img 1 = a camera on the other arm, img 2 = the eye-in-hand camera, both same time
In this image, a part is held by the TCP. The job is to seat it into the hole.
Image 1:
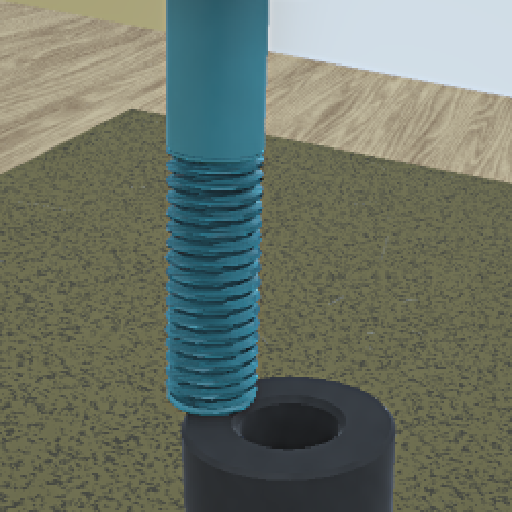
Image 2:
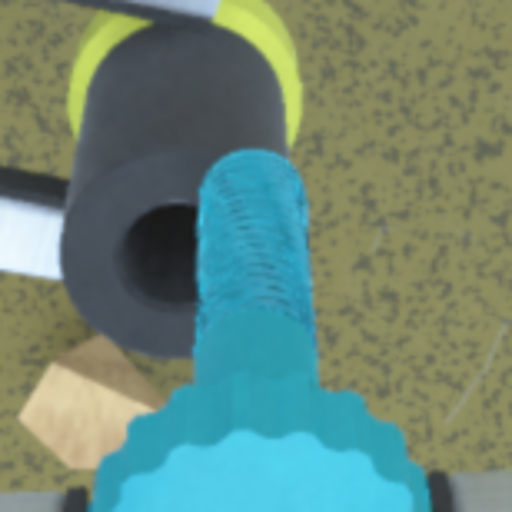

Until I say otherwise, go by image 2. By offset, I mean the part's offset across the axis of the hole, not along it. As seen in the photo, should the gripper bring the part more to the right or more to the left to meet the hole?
It should bring it more to the left.
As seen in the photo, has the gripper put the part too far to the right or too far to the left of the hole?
It has put it too far to the right.
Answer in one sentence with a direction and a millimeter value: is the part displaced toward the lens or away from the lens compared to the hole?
It is displaced 5 mm toward the lens.
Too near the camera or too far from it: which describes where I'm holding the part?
Too near the camera.
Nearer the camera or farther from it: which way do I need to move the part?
Farther from it.
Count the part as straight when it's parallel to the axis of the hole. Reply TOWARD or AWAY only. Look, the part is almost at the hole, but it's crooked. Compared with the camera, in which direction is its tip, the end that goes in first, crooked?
TOWARD
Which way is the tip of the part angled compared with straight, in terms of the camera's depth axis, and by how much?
Toward the camera, 3°
